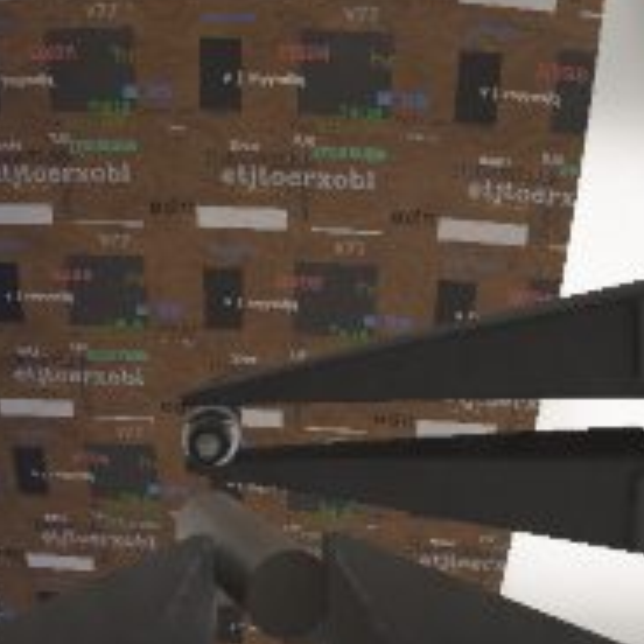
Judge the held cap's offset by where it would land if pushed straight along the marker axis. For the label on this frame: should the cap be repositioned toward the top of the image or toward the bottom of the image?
Top

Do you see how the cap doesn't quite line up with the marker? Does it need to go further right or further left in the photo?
It needs to go further left.

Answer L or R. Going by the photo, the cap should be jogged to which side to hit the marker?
L

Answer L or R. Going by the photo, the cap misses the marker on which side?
R

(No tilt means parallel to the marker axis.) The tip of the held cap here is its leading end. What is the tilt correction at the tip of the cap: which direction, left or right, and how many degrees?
Right, 16.7°

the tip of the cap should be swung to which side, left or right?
right
